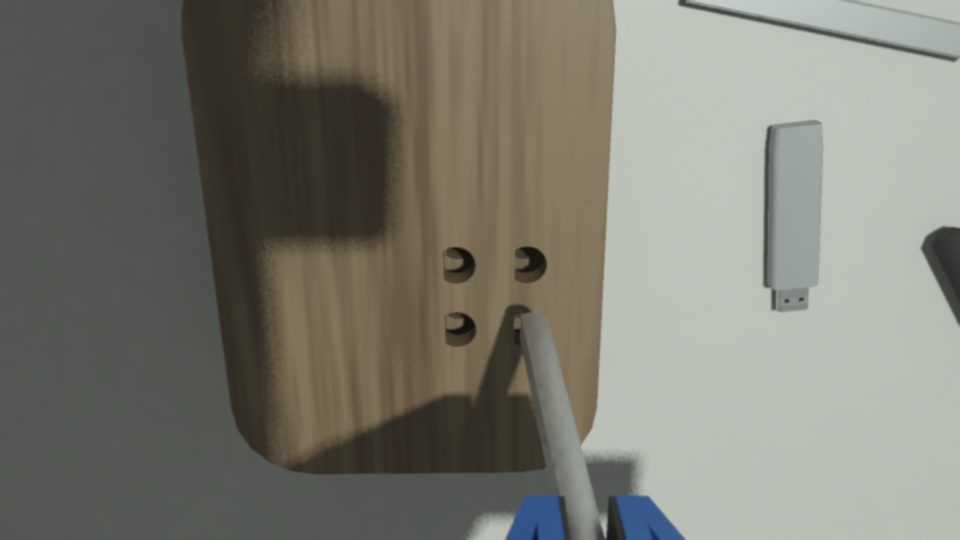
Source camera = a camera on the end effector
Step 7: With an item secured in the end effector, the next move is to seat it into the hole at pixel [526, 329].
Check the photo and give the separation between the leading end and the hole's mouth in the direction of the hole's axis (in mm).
11

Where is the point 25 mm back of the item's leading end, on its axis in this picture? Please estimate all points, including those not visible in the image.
[548, 403]

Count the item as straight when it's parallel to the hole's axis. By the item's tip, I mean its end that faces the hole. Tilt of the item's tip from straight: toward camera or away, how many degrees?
Toward, 8.8°

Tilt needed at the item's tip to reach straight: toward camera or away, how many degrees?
Away, 8.8°

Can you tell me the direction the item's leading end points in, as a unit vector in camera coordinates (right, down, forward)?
[-0.08, -0.50, 0.86]

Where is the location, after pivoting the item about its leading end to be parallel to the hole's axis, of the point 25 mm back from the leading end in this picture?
[538, 386]

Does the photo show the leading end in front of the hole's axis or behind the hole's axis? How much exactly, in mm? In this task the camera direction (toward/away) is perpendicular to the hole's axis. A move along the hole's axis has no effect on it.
6 mm in front

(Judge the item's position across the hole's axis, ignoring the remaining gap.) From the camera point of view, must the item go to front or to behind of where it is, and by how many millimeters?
To behind, 6 mm

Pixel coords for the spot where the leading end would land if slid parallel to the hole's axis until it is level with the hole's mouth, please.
[527, 304]

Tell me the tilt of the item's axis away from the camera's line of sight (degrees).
35.0

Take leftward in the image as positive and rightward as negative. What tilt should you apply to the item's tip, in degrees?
-3.3°

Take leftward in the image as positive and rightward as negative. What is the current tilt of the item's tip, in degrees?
3.3°

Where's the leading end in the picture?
[530, 326]
